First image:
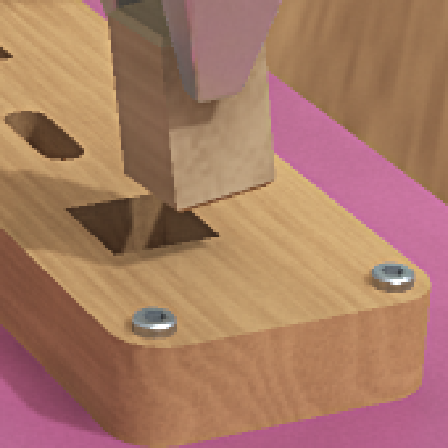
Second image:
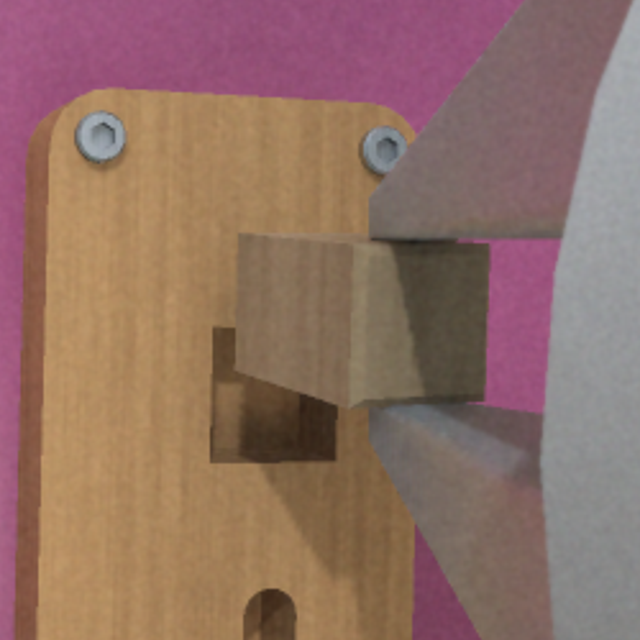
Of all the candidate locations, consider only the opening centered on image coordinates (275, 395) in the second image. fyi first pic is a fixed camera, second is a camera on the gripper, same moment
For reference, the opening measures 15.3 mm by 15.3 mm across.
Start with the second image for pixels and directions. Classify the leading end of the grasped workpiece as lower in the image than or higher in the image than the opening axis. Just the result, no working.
Higher
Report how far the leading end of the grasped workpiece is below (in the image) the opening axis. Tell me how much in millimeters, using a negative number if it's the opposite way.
-10.5
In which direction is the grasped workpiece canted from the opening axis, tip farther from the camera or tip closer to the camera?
Closer
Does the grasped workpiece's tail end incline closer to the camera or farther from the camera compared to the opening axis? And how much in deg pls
Farther, 7.1°
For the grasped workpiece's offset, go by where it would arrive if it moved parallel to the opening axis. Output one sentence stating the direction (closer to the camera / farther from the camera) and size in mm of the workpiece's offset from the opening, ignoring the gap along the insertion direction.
The workpiece is 4.4 mm closer to the camera.
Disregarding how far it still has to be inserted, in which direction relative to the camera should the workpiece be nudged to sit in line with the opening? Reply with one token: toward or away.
away
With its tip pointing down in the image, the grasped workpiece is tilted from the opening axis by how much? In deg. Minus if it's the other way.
-1.8
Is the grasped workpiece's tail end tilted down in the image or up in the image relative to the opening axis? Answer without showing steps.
Down
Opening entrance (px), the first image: [142, 222]
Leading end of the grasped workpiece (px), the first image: [200, 183]
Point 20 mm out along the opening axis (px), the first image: [146, 77]
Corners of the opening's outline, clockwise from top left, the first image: [64, 208], [168, 190], [220, 236], [114, 255]
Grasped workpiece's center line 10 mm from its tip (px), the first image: [193, 109]
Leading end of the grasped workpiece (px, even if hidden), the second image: [292, 300]
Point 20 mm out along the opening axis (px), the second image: [355, 420]
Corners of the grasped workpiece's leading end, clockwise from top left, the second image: [241, 241], [345, 241], [342, 356], [238, 360]
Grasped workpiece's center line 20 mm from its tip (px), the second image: [406, 322]
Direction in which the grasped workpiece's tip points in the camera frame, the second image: [-0.33, -0.06, 0.94]
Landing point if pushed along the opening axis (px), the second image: [258, 296]
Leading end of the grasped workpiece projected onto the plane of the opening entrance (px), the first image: [196, 253]
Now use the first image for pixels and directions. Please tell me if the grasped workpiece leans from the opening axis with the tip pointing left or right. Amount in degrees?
Right, 7.3°
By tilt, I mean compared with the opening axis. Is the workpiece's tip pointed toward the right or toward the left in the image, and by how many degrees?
Toward the right, 7.3°
